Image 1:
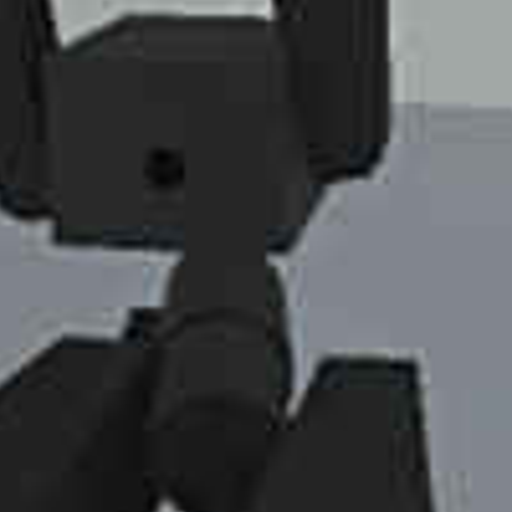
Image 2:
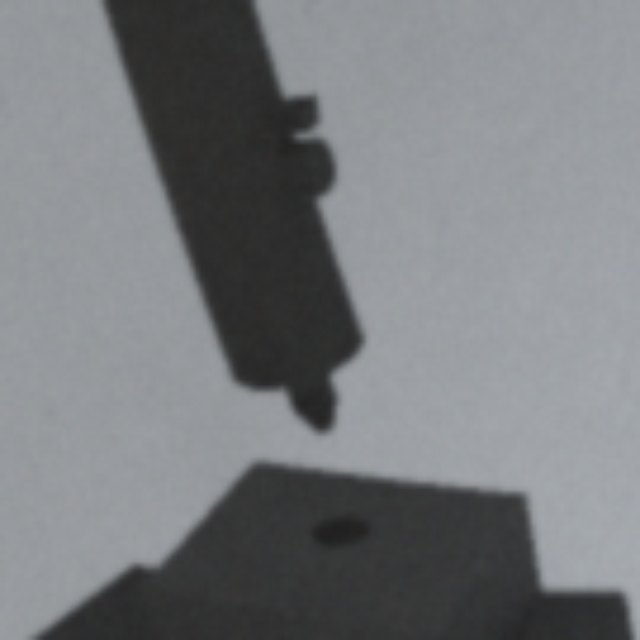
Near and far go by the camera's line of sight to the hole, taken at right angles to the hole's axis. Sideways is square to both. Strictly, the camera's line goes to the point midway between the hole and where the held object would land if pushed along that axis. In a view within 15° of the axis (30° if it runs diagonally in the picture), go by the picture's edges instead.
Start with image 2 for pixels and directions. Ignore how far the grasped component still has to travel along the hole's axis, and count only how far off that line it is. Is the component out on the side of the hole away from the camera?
Yes

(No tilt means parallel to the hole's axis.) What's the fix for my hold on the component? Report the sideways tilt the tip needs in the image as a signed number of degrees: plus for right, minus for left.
-9.3°
